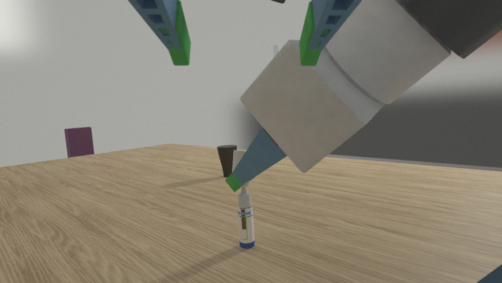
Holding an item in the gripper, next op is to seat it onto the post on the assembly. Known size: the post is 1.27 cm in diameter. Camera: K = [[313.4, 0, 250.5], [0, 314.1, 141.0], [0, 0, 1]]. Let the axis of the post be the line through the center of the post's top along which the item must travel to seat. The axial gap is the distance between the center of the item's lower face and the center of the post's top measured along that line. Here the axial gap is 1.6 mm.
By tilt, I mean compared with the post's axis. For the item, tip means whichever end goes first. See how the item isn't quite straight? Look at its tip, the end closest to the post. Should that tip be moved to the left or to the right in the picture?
Right
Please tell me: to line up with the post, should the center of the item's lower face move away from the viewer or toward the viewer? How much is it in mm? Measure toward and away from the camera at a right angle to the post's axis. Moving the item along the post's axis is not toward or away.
Can't tell exactly from this view: somewhere between 4.0 mm toward and 12.0 mm away. I'd look again from closer, or from another side.
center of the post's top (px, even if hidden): (243, 185)
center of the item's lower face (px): (240, 185)
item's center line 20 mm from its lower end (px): (241, 163)
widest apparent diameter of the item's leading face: 18 px
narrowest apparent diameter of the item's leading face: 2 px
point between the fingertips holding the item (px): (239, 179)
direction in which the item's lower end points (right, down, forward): [-0.07, 1.00, -0.02]
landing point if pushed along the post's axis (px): (240, 187)
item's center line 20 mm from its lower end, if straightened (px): (238, 163)
